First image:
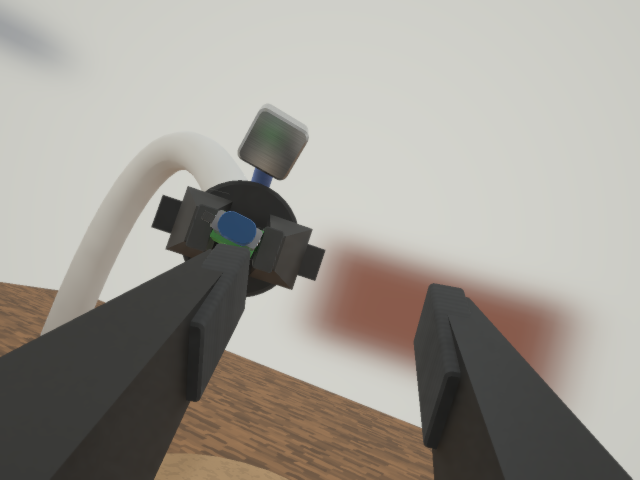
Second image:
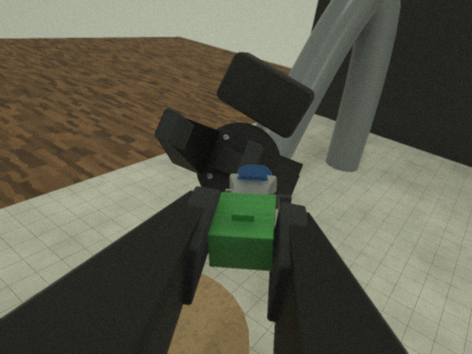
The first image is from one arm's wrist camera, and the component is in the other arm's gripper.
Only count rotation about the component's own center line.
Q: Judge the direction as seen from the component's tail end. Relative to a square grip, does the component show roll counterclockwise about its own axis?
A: yes
